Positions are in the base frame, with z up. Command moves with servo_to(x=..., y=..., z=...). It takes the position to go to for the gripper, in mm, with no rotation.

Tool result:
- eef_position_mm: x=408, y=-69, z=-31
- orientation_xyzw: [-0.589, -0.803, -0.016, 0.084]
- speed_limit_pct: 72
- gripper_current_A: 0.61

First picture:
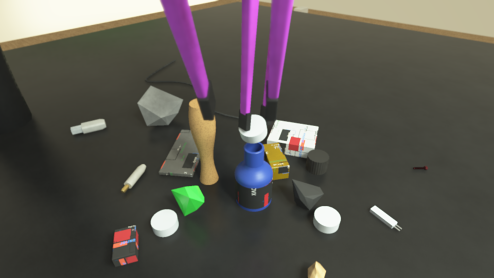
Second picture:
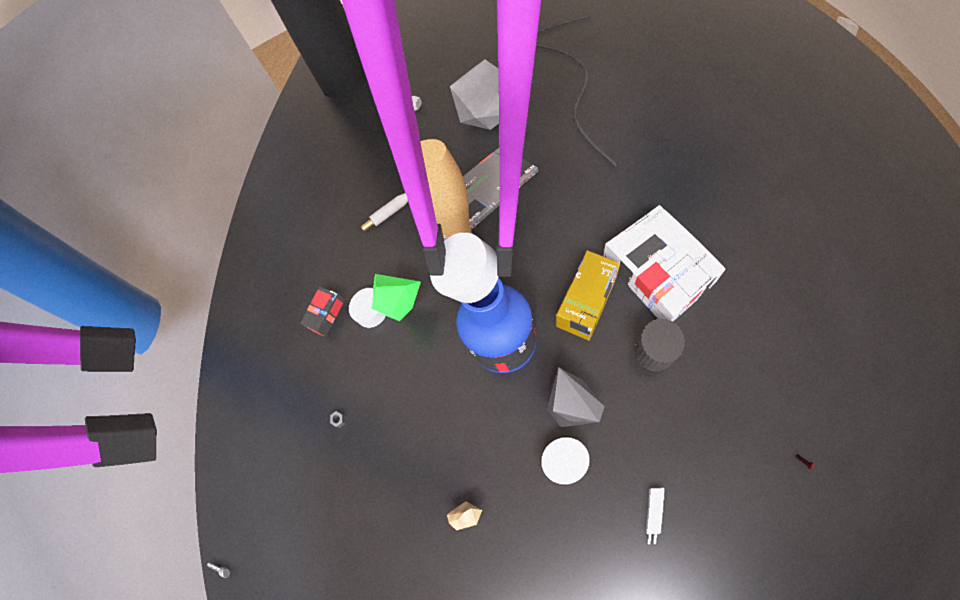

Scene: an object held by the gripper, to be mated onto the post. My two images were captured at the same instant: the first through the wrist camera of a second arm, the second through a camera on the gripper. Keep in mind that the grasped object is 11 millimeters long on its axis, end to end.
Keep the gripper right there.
servo_to(x=408, y=-69, z=-31)
